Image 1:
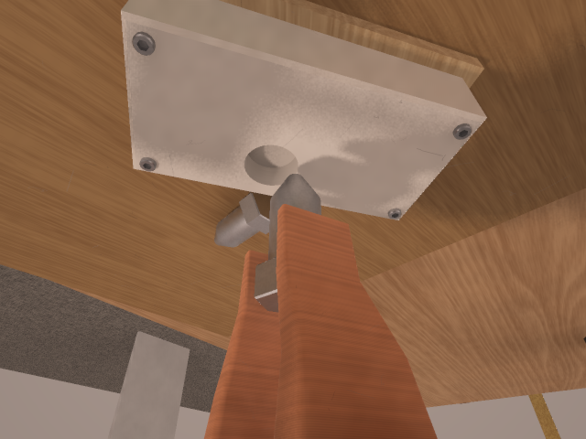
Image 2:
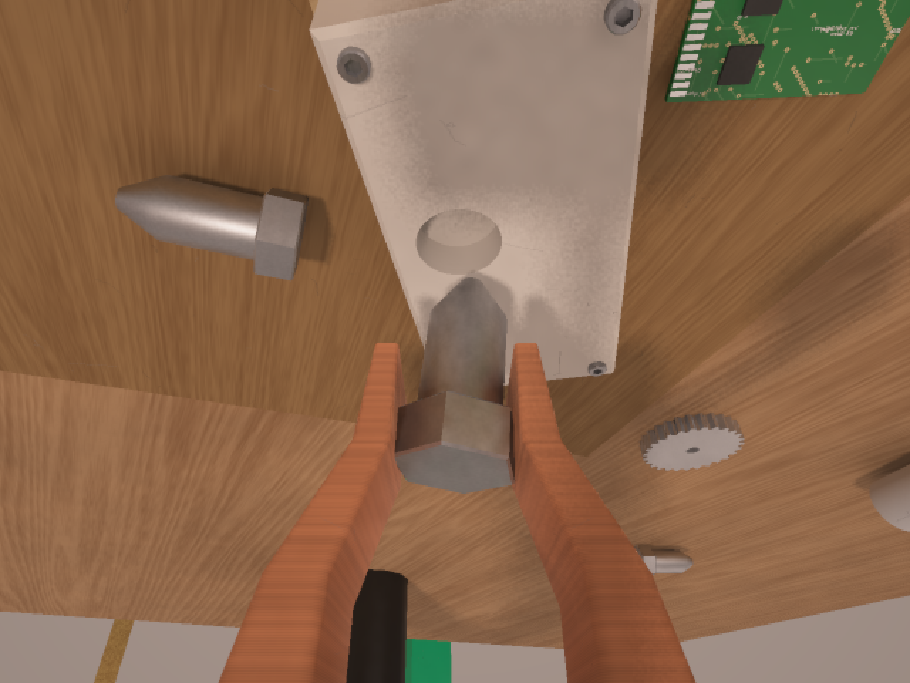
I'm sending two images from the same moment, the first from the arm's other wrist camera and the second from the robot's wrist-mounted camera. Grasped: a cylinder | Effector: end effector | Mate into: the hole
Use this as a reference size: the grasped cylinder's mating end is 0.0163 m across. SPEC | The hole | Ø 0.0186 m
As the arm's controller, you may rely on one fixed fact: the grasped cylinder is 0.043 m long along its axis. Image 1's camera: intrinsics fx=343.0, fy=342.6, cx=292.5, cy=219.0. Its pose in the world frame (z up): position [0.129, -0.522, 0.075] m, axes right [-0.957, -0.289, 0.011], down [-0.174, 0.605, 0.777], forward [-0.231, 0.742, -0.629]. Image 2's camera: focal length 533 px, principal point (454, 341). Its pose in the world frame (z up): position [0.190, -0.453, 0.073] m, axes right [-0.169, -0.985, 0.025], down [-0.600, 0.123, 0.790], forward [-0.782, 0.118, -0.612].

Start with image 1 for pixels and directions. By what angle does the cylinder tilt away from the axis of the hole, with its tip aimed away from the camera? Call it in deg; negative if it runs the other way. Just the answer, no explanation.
-7.2
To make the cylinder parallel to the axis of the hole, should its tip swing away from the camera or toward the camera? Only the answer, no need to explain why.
Away
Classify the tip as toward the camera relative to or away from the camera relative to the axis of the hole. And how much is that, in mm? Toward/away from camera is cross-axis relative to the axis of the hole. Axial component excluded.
0.8 mm away
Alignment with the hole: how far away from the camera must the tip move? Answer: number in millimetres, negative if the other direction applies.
-0.8
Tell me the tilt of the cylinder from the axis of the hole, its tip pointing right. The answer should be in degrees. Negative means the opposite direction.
0.0
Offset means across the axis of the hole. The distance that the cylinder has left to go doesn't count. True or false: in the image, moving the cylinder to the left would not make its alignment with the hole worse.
True
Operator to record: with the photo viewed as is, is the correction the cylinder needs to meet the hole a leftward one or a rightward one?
Leftward
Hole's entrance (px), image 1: (271, 166)
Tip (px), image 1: (295, 178)
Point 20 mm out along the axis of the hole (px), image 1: (269, 210)
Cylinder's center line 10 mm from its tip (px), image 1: (295, 203)
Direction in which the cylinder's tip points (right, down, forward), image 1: [-0.01, -0.85, 0.53]
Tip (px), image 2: (471, 285)
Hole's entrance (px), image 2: (459, 244)
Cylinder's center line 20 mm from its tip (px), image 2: (464, 361)
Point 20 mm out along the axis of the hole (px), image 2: (462, 314)
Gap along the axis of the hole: 5.0 mm
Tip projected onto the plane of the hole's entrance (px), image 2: (470, 269)
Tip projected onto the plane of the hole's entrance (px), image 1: (294, 168)
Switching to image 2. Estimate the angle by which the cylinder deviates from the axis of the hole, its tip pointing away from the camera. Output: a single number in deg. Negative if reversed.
-2.7
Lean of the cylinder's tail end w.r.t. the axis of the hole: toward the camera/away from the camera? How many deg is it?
2.7° away
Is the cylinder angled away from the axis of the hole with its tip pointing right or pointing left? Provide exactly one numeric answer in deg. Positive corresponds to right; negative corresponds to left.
+6.7
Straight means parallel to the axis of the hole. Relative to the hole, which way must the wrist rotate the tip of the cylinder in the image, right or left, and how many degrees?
Left, 6.7 degrees
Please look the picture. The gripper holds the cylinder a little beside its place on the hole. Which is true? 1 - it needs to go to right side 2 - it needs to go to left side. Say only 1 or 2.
2
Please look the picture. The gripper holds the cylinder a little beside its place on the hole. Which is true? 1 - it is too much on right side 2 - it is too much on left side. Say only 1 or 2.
1
